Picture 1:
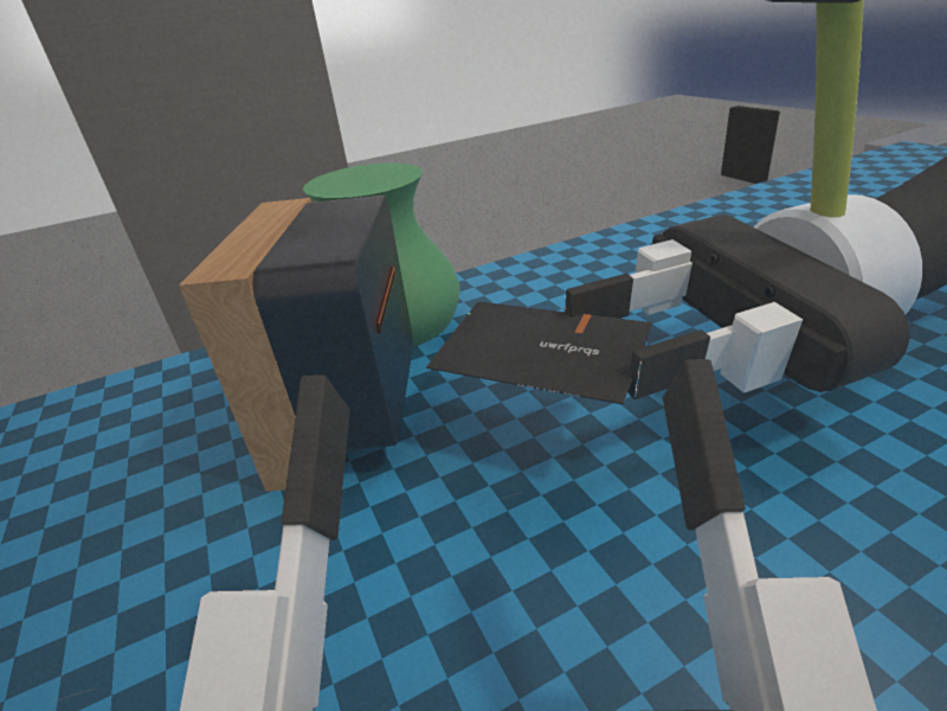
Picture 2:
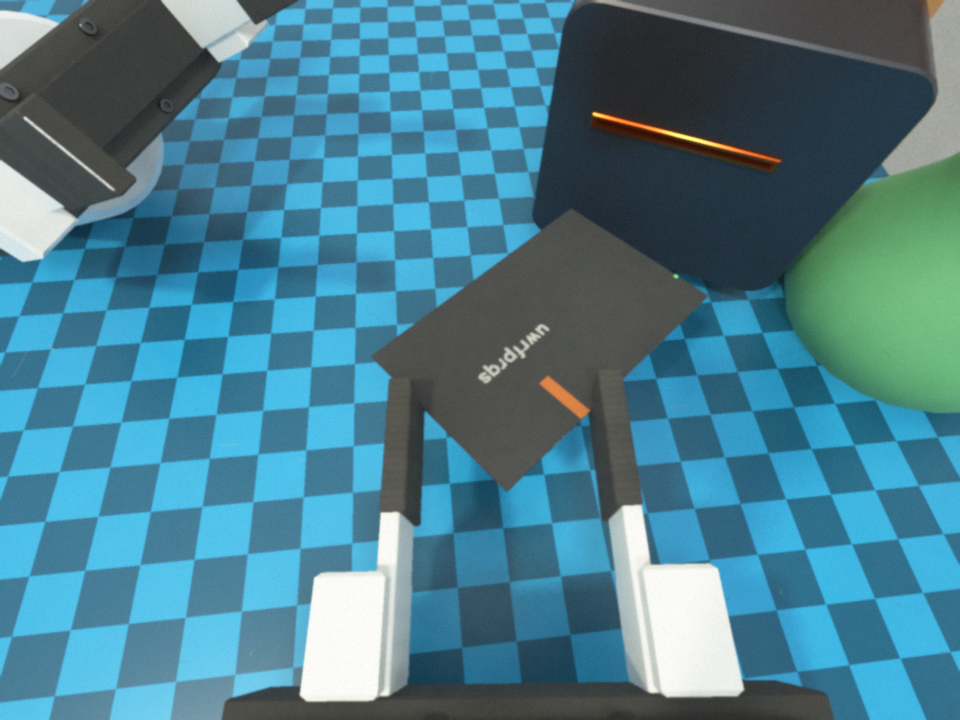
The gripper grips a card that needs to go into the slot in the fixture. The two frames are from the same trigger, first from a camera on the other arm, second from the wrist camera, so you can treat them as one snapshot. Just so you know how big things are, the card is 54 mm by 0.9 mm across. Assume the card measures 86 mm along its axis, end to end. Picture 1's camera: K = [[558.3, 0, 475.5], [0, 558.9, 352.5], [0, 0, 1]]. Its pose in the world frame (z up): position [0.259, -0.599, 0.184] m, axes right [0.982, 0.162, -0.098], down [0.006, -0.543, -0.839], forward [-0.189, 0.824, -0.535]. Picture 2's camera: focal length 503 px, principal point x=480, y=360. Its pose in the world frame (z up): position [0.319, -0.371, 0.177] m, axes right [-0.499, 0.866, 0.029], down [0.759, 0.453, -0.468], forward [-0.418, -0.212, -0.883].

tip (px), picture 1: x=453, y=332
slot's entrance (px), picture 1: x=388, y=296
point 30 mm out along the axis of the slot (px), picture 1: x=453, y=290
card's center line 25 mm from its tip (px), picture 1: x=501, y=339
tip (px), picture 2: x=635, y=249
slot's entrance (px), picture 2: x=681, y=143
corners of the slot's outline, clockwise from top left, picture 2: x=597, y=119, x=772, y=164, x=768, y=169, x=595, y=124
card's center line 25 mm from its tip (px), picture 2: x=584, y=291
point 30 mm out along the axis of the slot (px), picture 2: x=664, y=210
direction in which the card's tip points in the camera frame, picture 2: [0.72, -0.59, 0.36]
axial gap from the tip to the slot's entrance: 27.5 mm
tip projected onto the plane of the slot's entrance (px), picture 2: x=651, y=191
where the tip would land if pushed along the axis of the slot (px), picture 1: x=395, y=337
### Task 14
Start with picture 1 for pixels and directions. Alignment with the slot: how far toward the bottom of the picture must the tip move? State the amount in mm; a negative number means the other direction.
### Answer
-19.4
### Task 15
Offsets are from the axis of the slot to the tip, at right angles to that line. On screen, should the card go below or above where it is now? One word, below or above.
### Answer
above
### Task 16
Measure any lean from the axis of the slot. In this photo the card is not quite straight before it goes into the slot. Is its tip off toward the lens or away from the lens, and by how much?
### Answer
Away from the lens, 24.2°
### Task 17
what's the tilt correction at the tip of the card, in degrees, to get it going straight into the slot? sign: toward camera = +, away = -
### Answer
+24.2°
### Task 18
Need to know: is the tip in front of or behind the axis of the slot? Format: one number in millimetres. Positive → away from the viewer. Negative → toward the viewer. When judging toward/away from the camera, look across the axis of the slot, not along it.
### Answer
7.2
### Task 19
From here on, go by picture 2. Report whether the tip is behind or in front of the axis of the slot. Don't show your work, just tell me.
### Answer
behind
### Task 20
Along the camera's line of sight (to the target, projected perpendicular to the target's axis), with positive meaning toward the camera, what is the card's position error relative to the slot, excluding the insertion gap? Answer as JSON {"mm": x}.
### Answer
{"mm": -19.9}
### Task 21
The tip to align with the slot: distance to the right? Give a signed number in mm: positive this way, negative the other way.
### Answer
5.4
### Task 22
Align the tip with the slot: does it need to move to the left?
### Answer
no
